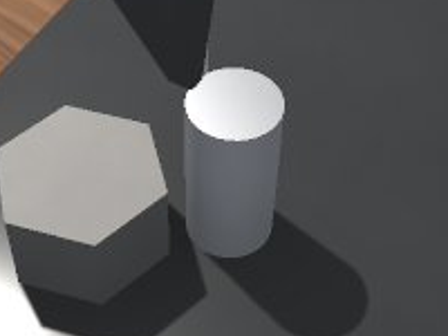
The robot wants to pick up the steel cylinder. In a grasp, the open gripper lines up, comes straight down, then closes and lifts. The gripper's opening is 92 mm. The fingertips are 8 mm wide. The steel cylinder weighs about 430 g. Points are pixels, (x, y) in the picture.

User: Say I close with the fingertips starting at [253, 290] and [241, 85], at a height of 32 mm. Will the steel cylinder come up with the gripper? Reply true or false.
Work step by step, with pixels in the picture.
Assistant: Way in: clear.
The fingers overlap it by 34 mm from their tips.
Width at the pads: 32 mm
Once gripped, the pads press on it about 5° from head-on.
Weight: about 430 g
Center of mass: [231, 166], 5 mm horizontally from the middle of where it's gripped
The pads can hold that.
Answer: true
